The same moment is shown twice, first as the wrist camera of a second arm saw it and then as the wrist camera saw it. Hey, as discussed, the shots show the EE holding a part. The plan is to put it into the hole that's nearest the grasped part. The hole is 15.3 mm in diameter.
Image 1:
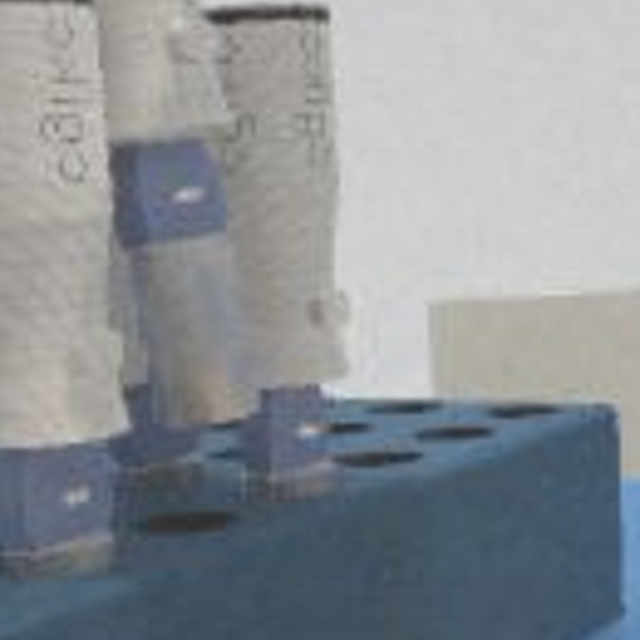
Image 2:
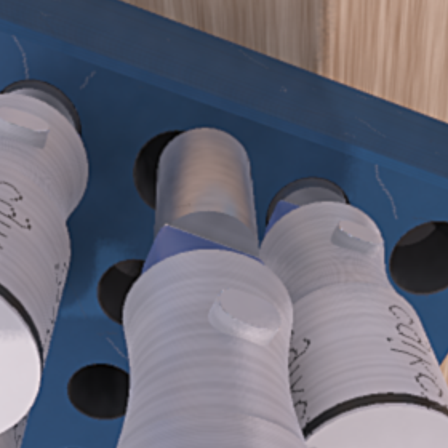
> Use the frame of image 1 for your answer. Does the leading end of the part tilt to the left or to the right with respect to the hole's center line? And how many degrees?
6 degrees right

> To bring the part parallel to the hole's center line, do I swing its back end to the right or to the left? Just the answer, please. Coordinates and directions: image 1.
Right

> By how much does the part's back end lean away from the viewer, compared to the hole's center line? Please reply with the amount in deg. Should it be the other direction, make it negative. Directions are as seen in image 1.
2

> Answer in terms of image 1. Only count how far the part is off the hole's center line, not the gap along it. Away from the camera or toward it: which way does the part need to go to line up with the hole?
away

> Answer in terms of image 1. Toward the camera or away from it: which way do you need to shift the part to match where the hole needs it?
Away
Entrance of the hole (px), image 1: x=184, y=522
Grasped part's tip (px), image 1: x=210, y=419
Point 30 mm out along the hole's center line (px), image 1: x=166, y=309
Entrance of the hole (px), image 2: x=177, y=174
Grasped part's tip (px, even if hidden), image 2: x=203, y=170
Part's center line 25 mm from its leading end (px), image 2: x=206, y=262
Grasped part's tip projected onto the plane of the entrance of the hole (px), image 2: x=202, y=136
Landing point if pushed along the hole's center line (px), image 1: x=219, y=528

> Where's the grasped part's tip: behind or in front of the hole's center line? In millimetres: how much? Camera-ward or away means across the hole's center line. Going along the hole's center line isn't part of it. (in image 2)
6.7 mm in front

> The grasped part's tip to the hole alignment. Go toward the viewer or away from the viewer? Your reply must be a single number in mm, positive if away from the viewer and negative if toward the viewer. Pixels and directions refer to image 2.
6.7
